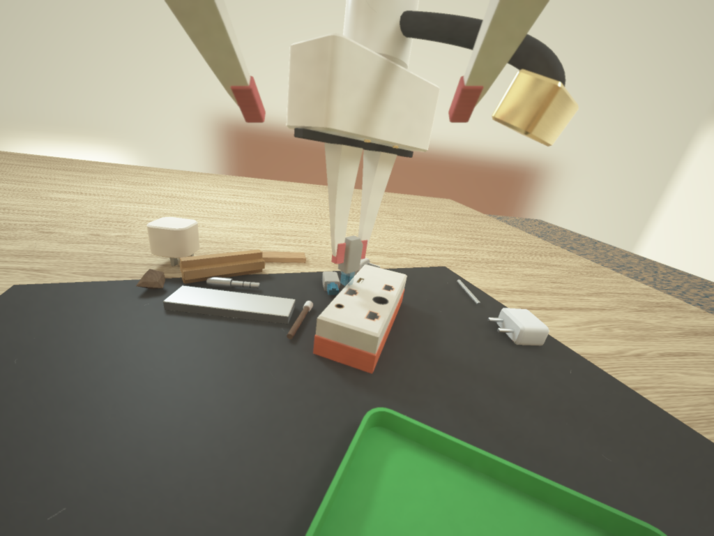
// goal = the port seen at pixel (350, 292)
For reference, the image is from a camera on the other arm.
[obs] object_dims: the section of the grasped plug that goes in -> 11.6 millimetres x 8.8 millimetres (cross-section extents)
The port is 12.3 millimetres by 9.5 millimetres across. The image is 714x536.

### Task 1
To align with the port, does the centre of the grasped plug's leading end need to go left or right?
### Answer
Right

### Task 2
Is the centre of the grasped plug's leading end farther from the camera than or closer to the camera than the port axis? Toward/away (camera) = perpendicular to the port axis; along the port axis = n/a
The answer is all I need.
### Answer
Farther

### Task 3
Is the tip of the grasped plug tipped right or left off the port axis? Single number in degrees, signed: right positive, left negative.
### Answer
0.0

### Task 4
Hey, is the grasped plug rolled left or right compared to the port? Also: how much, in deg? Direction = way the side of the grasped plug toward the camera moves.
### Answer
Can't tell exactly from this view: probably between 43.0° left and 3.0° left. I'd look again from closer, or from another side.

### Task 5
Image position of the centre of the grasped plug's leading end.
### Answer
(346, 282)

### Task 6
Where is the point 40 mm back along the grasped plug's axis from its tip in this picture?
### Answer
(351, 245)

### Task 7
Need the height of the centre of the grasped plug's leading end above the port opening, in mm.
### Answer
1.9 mm

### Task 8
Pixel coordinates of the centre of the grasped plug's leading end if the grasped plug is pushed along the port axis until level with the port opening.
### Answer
(346, 284)
